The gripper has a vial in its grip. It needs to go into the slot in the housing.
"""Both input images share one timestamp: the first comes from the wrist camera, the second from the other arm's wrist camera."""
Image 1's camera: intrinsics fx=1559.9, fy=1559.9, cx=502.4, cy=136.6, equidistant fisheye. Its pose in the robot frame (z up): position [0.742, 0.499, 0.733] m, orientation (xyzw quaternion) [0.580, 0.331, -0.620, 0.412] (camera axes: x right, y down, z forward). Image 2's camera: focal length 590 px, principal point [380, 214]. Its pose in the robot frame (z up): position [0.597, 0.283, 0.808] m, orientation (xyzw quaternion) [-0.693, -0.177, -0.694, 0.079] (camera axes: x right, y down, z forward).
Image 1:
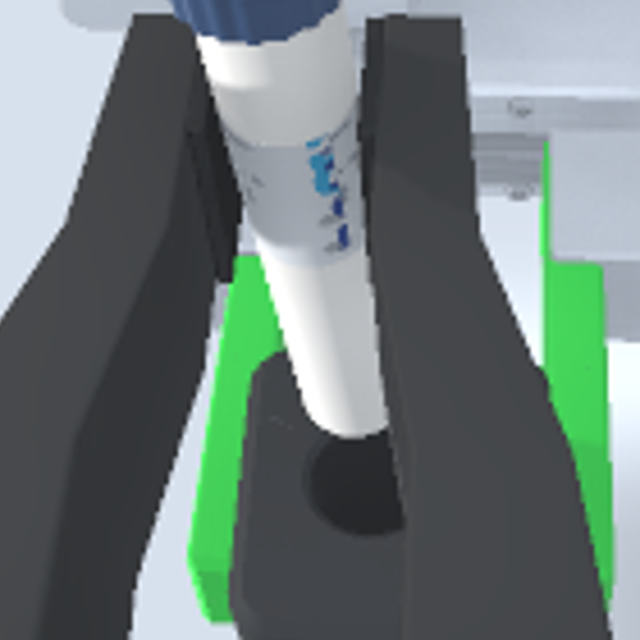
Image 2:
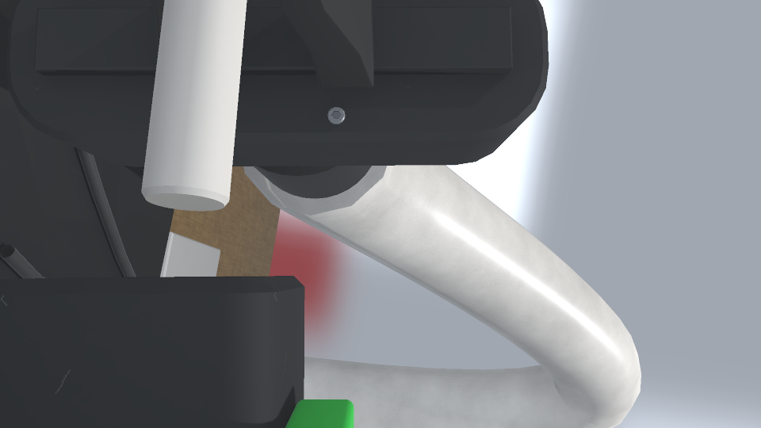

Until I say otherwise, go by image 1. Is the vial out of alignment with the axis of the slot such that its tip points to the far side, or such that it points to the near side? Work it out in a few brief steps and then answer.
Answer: Tip at [356, 392]
50 mm back along its center line: [305, 174]
If it were straight, that would be at [329, 129]
The difference has a component of 40.1 px to the near side
At about 7.46 px/mm, that's 40.1 / 7.46 = 5.4 mm
Its tail end leans asin(5.4 / 50) = 6° that way, so its tip points to the far side
=> far side
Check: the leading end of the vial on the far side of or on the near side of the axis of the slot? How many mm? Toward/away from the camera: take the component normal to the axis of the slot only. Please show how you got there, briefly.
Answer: Image 1: tip at [356, 392], slot at [371, 476]
Image 2: tip at [185, 202], slot at [184, 277]
Let g be the gap along the axis, d the offset away from image 1's camera, and s the offset to the right in image 1
s ≈ -0.9 mm
In image 1 it looks 10.8 mm out along the axis: 0.49 g + 0.87 d = 10.8
In image 2 it looks 11.6 mm out along the axis: 1.0 g = 11.6
Solving: g = 11.6 mm, d = 5.9 mm
=> far side, 5.9 mm
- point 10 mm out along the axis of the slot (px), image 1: [367, 437]
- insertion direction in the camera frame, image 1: [-0.02, 0.66, 0.75]
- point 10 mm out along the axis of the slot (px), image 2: [186, 216]
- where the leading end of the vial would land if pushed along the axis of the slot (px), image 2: [183, 277]
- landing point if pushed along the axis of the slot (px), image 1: [361, 439]
